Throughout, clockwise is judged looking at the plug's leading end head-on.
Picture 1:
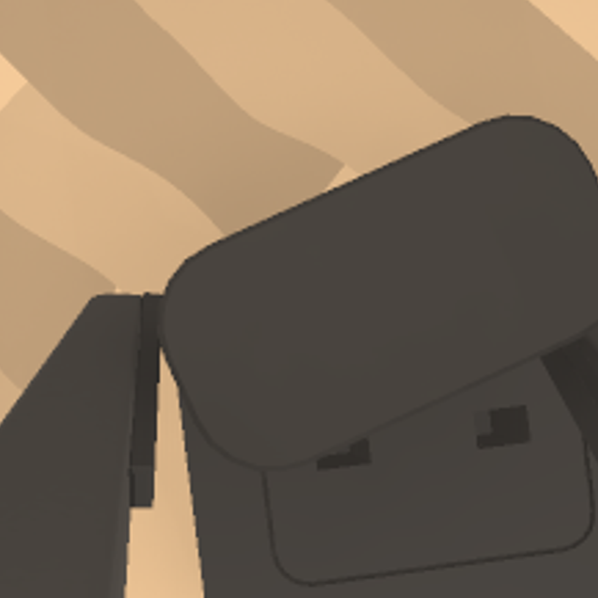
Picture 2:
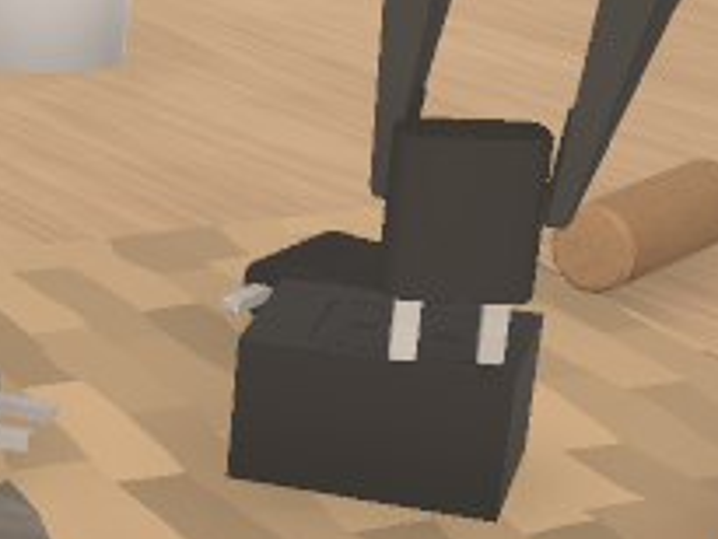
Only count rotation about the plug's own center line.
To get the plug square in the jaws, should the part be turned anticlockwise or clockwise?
Anticlockwise

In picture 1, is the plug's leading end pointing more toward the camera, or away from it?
Away
